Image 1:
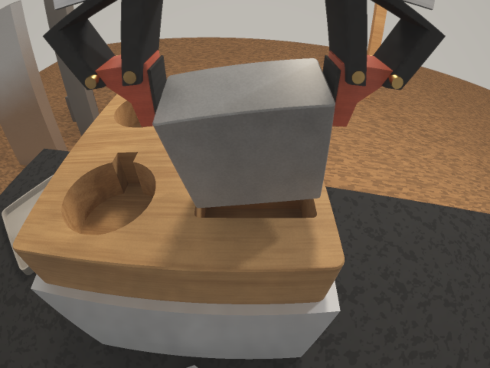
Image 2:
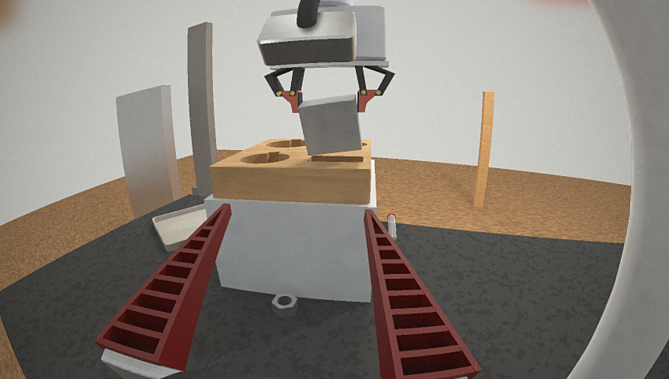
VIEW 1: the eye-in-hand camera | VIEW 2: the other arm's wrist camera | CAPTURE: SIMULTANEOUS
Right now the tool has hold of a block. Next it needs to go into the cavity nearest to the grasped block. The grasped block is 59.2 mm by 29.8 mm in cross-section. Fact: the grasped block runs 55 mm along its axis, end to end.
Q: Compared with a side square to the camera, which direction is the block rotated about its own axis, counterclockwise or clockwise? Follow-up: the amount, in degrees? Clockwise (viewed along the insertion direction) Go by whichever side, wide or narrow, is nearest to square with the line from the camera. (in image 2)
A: clockwise, 8.9°

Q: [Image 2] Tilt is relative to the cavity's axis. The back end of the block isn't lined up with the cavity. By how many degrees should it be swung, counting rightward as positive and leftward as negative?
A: +8.9°

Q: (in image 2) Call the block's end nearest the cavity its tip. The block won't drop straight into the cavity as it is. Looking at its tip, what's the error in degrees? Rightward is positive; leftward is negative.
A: +8.9°

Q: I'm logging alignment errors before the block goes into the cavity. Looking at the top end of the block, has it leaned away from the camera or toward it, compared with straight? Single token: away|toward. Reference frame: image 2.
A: toward

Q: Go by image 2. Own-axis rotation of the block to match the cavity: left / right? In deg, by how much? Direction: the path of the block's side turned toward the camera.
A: left, 0.4°

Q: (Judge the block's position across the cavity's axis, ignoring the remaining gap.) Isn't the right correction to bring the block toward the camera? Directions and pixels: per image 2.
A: No

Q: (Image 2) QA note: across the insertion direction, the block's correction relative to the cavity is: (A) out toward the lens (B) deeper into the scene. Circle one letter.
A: B
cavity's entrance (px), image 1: (255, 194)
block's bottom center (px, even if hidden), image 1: (256, 177)
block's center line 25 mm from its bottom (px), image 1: (250, 143)
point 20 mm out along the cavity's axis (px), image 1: (256, 164)
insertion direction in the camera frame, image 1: [0.00, 0.72, 0.69]
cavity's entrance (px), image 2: (335, 158)
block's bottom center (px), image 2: (335, 147)
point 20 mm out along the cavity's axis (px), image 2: (335, 141)
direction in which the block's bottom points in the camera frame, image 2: [0.16, 0.86, 0.49]
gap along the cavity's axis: 12.9 mm
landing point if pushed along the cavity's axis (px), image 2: (335, 158)
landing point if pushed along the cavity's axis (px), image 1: (255, 196)
